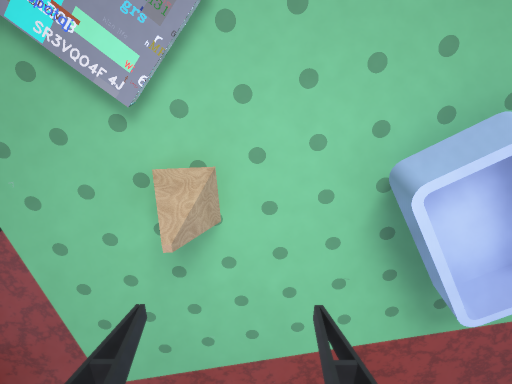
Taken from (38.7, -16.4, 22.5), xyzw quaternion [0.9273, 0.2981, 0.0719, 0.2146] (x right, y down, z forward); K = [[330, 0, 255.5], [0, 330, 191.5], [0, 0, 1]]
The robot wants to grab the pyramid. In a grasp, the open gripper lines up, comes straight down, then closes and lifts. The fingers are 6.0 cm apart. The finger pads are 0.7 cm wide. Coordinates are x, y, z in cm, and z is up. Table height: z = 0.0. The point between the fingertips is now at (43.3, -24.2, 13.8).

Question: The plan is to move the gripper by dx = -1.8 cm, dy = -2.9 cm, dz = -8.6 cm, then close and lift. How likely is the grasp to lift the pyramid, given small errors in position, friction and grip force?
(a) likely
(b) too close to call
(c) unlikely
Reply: b
